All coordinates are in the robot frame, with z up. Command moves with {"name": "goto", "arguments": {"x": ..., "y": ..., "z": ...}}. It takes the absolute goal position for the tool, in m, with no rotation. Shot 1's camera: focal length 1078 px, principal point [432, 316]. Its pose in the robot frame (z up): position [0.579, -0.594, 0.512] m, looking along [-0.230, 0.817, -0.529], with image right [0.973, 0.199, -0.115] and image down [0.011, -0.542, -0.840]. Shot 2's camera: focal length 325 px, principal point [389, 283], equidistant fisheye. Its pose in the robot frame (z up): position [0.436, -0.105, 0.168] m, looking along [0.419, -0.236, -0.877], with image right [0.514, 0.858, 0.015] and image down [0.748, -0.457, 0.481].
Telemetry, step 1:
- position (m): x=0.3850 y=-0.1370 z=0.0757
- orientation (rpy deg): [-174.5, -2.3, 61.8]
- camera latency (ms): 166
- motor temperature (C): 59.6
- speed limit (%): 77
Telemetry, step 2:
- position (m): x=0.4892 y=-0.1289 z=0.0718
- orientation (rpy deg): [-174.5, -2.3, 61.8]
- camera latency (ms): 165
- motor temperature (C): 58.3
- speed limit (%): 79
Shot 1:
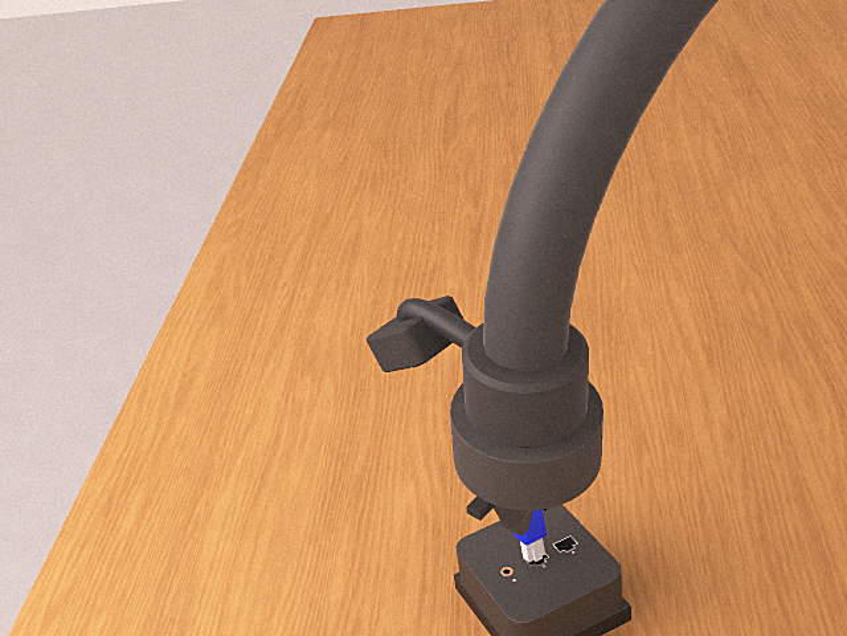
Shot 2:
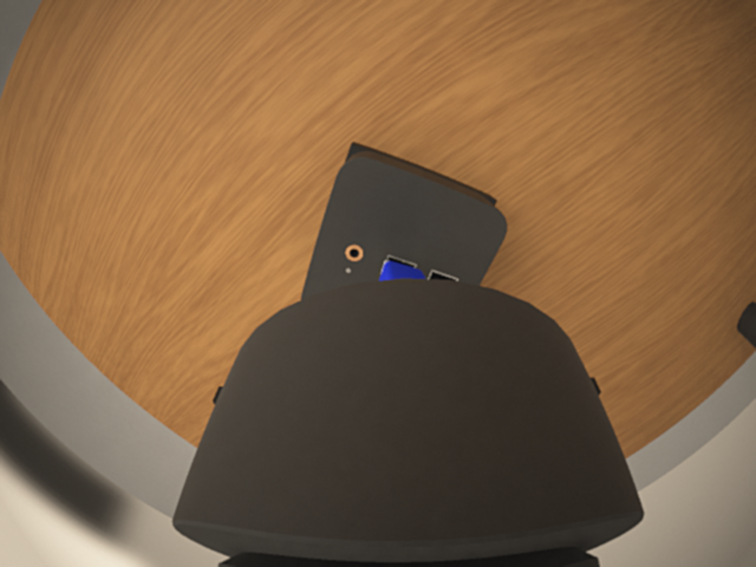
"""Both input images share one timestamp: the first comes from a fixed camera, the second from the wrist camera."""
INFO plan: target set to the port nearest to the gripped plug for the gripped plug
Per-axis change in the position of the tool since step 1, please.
x=0.1042 y=0.0081 z=-0.0039
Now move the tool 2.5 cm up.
{"name": "goto", "arguments": {"x": 0.4892, "y": -0.1289, "z": 0.0968}}
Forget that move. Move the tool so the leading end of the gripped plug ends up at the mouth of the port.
{"name": "goto", "arguments": {"x": 0.4901, "y": -0.1276, "z": 0.0693}}
